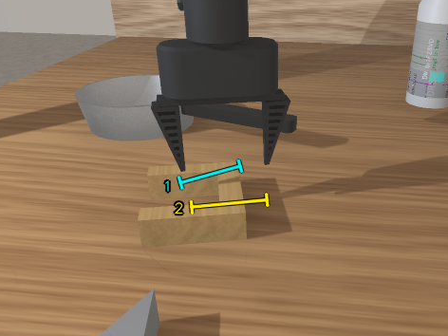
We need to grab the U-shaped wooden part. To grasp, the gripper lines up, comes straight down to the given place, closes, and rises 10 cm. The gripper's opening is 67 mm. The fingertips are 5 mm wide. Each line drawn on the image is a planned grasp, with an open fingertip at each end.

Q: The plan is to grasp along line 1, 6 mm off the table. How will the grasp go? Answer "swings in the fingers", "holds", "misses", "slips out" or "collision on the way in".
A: collision on the way in
